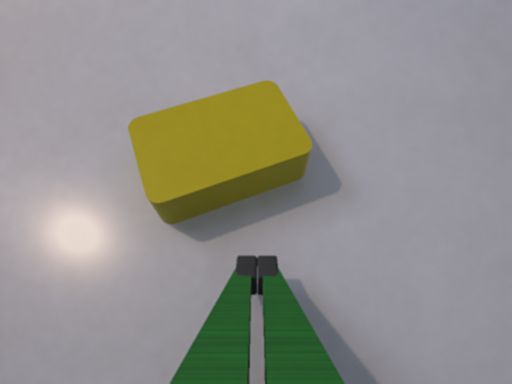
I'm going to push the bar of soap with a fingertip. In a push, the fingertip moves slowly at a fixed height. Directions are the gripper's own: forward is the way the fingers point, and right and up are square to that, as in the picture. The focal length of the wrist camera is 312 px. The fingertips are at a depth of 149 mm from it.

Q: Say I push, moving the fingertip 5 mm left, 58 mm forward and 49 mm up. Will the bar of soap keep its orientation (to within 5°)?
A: No

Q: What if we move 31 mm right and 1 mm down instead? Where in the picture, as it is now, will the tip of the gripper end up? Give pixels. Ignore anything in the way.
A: (320, 265)
